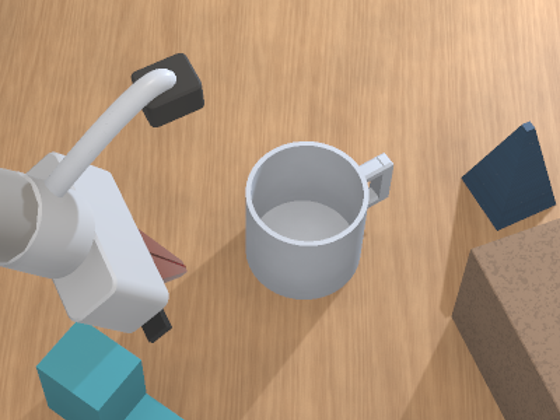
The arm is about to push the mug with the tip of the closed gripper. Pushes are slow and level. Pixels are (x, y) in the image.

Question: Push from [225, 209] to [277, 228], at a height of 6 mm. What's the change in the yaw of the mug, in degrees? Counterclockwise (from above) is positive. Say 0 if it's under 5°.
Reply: 0

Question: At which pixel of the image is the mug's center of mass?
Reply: [311, 222]

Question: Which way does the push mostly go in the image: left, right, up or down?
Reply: right
